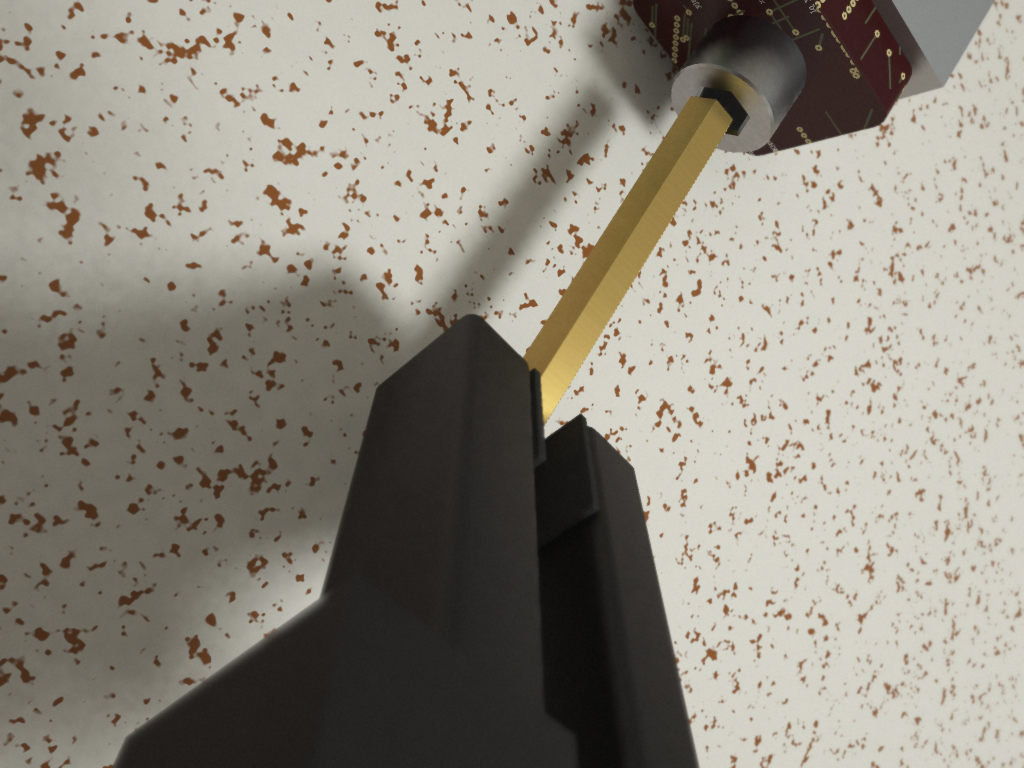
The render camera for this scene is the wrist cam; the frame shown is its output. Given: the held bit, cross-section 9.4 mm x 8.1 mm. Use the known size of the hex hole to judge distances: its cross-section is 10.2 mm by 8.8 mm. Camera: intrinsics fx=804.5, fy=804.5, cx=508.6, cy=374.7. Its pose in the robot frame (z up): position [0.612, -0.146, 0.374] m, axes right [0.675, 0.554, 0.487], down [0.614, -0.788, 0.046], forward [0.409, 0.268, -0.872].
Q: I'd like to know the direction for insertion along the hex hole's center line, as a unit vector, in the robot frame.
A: [0.00, 1.00, 0.00]
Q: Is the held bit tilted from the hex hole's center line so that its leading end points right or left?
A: Left
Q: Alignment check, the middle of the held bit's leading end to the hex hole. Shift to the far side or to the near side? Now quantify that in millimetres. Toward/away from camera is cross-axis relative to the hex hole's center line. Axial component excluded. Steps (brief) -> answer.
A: Leading end at [709, 113], hex hole at [719, 111]
Gap along the axis ≈ 2.0 mm
Pushed straight in, it lands at [714, 105]
Its miss has a component of 2.6 px to the near side
Scale that way ≈ 3.89 px/mm
Offset = 2.6 / 3.89 = 0.7 mm
=> Far side, 0.7 mm
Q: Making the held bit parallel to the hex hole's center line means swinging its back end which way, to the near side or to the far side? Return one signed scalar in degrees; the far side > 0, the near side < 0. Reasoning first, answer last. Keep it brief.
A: If it were straight, the held bit would be seen about 52° from end-on
It's seen about 53° from end-on
Its back end leans 53 - 52 = 1° to the far side, so its leading end points to the near side
=> -1
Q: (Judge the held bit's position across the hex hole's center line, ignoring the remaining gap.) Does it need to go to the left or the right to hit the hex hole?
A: right
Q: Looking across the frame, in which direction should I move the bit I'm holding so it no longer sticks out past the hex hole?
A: To the right.
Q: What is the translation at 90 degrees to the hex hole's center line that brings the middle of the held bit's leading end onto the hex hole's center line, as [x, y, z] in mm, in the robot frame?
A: [1.4, 0.0, 0.0]
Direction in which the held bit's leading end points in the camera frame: [0.52, -0.81, 0.25]
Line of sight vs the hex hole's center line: 52°
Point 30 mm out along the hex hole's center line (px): [630, 240]
